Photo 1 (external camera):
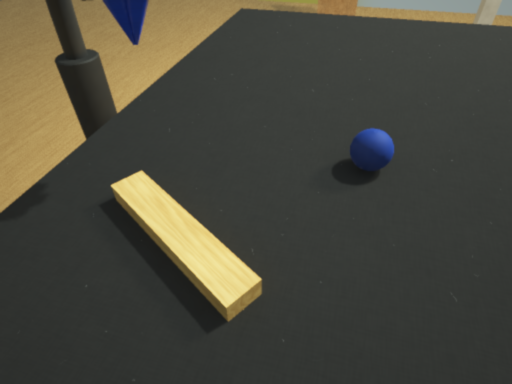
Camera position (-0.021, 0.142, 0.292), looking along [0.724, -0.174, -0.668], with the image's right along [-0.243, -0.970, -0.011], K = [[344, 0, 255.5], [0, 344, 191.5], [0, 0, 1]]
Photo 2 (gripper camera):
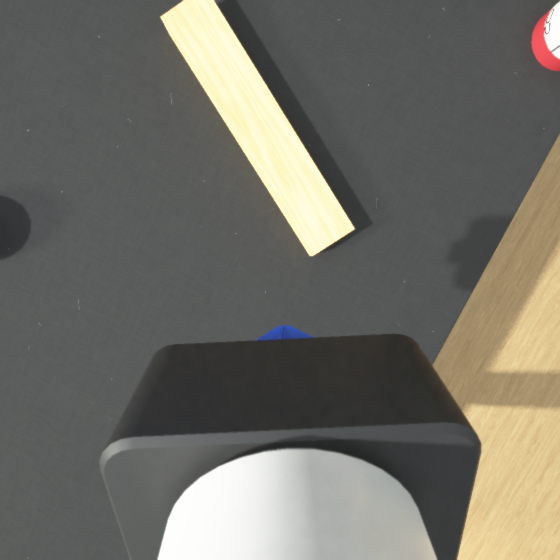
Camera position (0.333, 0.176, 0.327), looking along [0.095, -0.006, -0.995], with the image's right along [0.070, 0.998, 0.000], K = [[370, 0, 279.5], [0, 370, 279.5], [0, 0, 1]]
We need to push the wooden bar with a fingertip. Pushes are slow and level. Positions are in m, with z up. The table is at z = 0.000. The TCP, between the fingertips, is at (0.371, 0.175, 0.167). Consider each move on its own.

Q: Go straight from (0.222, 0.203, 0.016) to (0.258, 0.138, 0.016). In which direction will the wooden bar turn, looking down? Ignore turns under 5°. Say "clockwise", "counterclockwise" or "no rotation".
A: clockwise

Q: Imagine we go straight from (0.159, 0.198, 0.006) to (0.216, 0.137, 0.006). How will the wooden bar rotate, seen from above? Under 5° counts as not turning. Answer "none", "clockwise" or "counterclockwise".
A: counterclockwise

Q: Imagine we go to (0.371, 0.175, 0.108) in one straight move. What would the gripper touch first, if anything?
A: Nothing
